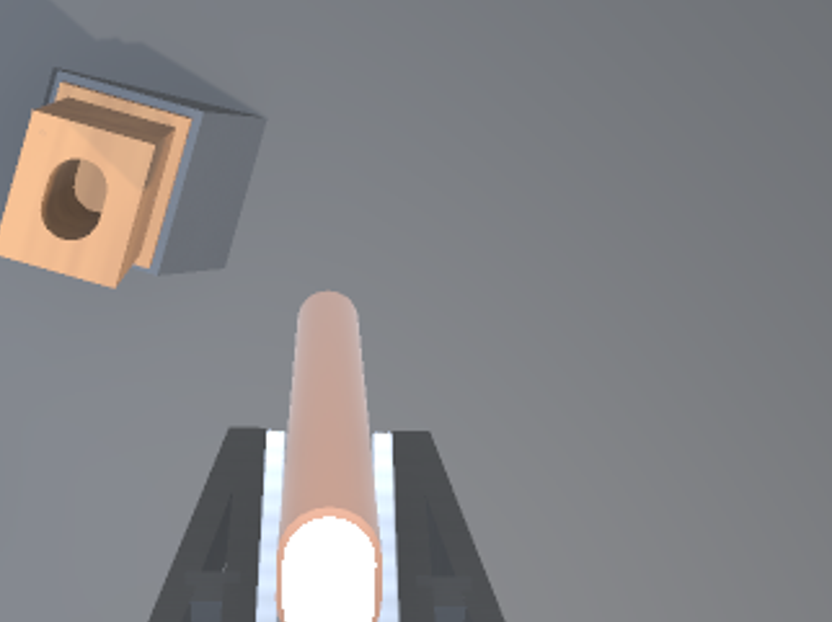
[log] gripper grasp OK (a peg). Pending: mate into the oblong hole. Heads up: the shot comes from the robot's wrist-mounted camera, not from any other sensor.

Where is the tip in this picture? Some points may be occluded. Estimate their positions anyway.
(327, 331)
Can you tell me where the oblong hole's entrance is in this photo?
(73, 199)
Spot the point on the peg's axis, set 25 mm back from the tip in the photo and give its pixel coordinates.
(328, 382)
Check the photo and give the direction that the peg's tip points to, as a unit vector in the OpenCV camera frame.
[0.01, -0.01, 1.00]
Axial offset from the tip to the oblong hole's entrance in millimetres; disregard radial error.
Hard to tell when looking along the axis: about 0 to 11 mm. A look from the side would help.
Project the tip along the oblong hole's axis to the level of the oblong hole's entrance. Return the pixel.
(327, 318)
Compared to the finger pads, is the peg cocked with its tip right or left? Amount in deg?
0.0°
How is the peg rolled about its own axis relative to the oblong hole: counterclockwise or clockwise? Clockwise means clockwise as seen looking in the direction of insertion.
Counterclockwise
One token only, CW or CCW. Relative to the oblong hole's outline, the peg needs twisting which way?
CW
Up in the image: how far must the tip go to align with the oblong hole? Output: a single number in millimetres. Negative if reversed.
+17.6
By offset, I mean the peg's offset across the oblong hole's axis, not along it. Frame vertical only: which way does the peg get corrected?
Toward the top
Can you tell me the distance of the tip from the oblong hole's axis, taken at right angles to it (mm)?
41.3
